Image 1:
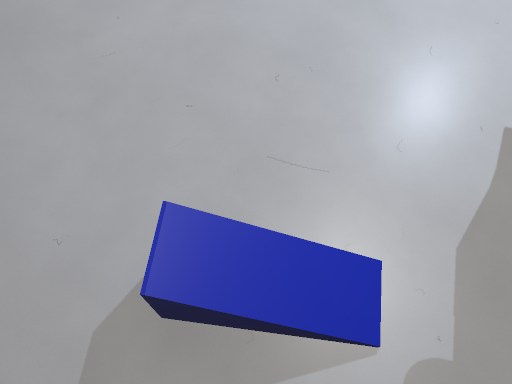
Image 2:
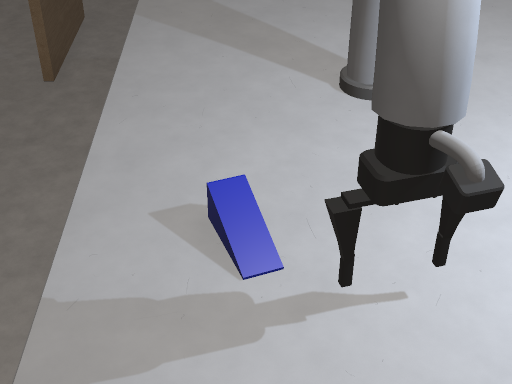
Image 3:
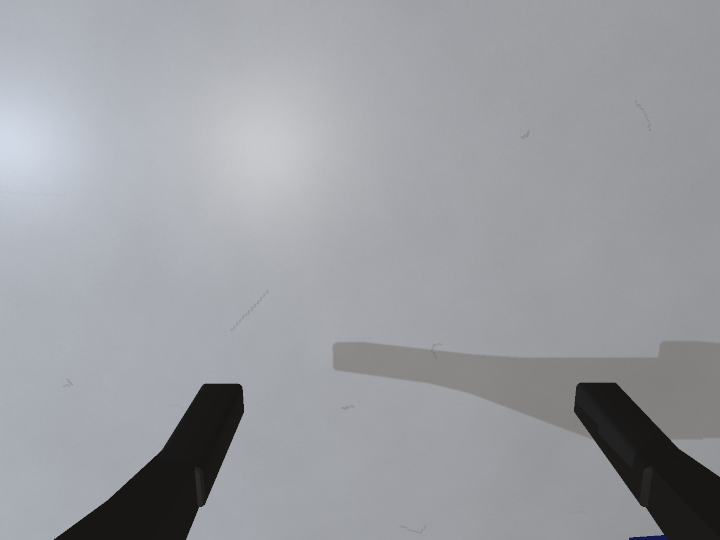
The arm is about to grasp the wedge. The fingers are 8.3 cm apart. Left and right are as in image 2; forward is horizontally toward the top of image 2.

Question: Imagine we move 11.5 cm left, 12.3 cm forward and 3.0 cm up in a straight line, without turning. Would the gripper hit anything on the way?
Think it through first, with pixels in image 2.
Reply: Path of the gripper's tip: (392, 273) to (264, 170)
Height above the table: 3.6 cm to 6.6 cm
Nothing is in the way.
Answer: No.
